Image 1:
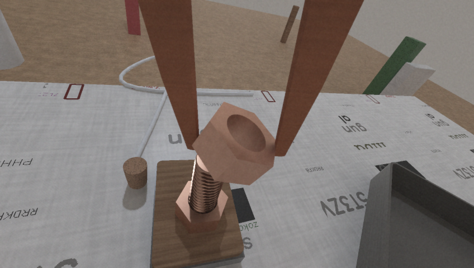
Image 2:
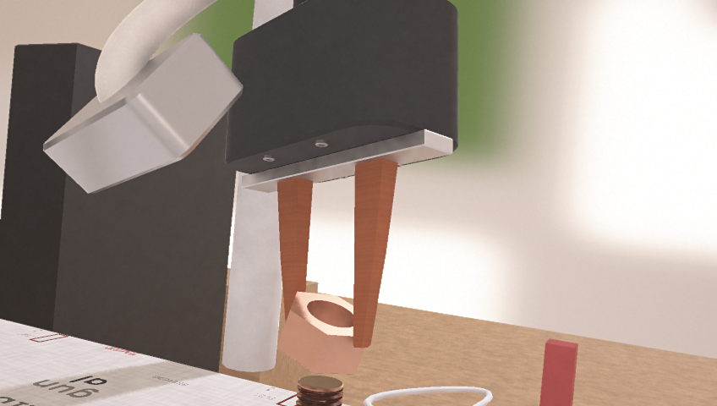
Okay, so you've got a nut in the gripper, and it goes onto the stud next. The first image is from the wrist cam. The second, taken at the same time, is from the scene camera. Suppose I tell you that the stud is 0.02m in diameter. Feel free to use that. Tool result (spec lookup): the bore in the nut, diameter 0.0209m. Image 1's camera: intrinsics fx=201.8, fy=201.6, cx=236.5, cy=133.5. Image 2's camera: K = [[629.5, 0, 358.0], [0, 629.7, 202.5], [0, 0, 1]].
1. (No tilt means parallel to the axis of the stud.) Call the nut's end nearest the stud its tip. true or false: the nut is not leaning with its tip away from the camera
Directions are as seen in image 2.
false

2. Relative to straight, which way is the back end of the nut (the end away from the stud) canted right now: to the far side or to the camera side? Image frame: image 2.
Camera side

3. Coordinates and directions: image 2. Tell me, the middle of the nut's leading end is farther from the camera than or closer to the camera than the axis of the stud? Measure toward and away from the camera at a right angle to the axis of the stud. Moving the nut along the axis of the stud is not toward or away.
Closer

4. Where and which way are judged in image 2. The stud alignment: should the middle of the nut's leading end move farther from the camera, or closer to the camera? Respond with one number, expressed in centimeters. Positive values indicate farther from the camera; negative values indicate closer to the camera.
+0.92

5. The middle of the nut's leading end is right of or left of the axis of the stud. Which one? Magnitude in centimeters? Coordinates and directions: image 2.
Left, 0.21 cm

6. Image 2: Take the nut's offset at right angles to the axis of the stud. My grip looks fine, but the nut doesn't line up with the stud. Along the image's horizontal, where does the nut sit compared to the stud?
To the left of it.

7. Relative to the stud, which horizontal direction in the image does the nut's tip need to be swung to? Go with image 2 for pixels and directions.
Right

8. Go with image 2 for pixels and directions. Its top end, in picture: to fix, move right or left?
left

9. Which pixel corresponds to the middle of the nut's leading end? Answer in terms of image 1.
(226, 153)

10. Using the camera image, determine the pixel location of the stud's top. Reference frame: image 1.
(212, 159)

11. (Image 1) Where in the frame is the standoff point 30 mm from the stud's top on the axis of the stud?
(223, 118)

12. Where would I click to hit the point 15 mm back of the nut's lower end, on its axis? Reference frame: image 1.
(244, 134)

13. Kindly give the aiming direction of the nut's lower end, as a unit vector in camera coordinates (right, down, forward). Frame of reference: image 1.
[-0.55, 0.61, 0.57]

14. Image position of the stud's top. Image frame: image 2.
(321, 382)

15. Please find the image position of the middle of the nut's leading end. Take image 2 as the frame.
(318, 350)

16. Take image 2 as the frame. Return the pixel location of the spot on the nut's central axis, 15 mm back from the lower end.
(330, 317)

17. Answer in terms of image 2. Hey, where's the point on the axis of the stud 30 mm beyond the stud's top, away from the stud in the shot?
(327, 310)

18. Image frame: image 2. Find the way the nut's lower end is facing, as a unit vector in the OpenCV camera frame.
[-0.33, 0.91, 0.25]

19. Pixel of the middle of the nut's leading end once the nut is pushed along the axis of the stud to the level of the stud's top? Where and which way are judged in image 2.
(315, 388)

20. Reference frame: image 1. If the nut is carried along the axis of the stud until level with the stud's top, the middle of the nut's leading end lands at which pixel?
(221, 172)

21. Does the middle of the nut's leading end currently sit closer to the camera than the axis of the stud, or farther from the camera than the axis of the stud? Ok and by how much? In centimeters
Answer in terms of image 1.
Closer, 0.72 cm

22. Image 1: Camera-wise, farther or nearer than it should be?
Nearer
